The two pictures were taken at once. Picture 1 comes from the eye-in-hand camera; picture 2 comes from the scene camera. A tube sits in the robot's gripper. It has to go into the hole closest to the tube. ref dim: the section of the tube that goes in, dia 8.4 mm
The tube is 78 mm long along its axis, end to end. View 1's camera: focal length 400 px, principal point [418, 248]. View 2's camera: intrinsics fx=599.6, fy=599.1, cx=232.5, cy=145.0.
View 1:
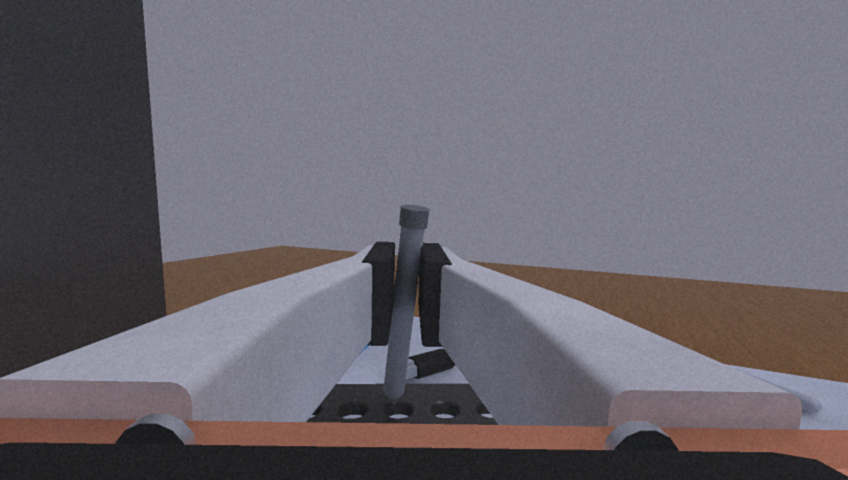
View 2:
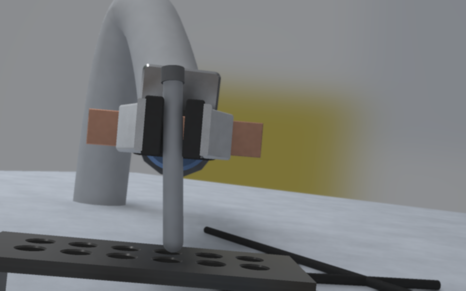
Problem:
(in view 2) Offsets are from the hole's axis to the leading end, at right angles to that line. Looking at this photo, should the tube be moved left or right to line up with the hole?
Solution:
It should be moved left.
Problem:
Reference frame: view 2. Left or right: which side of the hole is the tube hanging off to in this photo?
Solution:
right
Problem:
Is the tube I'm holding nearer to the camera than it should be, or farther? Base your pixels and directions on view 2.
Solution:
It's nearer than it should be.
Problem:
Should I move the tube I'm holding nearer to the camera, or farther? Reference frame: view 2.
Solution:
I should move it farther.
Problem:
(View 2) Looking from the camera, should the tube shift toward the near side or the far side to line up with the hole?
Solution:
Far side
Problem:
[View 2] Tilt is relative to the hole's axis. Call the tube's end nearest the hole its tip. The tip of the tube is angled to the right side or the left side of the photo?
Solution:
It is angled to the right side.
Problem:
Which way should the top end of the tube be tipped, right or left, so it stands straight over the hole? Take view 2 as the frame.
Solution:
It should be tipped right.
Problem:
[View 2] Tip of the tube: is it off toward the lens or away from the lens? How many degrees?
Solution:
Toward the lens, 10°
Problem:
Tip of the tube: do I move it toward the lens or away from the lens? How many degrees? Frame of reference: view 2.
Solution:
Away from the lens, 10°
